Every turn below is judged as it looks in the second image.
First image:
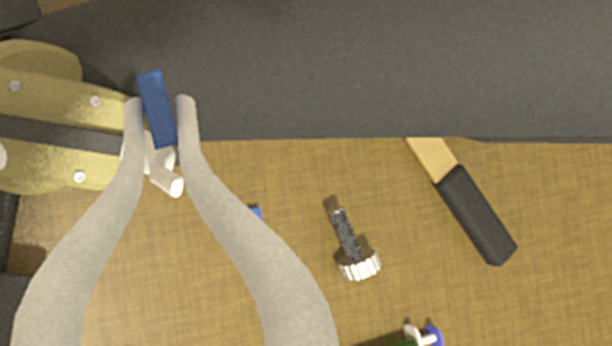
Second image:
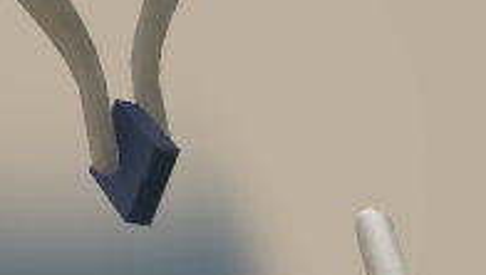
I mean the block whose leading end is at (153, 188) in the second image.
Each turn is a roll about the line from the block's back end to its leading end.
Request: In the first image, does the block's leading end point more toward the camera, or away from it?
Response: Away

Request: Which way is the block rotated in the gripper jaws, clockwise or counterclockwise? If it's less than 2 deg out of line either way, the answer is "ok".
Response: Clockwise

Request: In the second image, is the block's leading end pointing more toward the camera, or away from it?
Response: Toward

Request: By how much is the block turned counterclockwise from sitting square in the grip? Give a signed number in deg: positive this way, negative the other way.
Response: -11.4
